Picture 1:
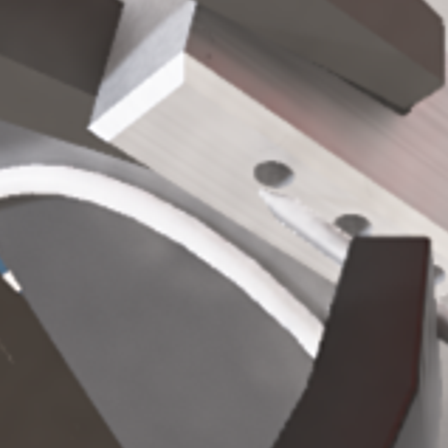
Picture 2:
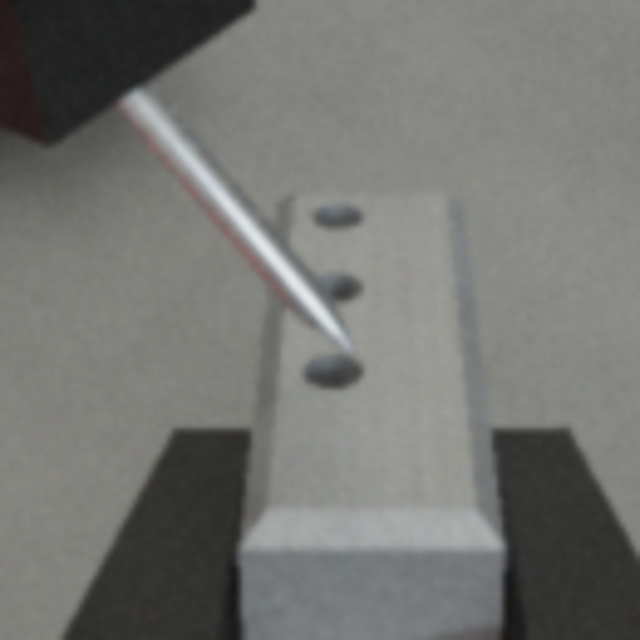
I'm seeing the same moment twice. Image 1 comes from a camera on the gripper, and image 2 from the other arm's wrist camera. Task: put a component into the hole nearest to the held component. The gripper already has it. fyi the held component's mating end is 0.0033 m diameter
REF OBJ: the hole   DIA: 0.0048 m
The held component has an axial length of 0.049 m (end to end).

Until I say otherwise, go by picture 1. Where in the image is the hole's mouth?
(273, 174)
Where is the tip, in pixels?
(260, 191)
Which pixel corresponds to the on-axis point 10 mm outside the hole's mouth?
(262, 244)
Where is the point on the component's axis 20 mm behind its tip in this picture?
(371, 270)
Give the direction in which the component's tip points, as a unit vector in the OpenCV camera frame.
[-0.70, -0.45, 0.55]
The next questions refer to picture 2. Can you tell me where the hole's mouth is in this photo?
(333, 371)
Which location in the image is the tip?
(354, 354)
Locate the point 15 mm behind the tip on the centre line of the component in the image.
(227, 205)
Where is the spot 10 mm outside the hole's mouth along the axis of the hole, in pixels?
(331, 259)
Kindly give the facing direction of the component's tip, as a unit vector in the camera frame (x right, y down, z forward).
[0.65, 0.76, 0.01]
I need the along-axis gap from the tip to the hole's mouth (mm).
1.7
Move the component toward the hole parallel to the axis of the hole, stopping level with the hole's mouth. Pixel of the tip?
(354, 373)
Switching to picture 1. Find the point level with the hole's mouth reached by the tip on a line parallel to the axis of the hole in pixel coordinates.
(262, 179)
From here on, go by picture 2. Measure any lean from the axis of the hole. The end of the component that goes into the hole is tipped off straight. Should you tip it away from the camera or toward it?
away
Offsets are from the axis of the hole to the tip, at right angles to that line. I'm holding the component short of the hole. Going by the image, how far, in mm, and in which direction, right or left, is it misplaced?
1.7 mm, right
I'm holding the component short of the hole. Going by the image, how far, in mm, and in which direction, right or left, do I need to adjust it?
1.7 mm, left
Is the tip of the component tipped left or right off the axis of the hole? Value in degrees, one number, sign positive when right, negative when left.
39.7
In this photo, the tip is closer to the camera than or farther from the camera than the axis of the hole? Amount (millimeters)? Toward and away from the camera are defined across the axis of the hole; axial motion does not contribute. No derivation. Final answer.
0.3 mm closer
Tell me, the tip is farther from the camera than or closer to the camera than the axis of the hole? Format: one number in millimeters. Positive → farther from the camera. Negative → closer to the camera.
-0.3
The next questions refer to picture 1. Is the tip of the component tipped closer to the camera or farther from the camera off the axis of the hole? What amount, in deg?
26.6 degrees farther
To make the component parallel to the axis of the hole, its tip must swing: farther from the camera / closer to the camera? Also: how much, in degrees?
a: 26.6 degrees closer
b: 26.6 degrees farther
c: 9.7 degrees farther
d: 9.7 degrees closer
a
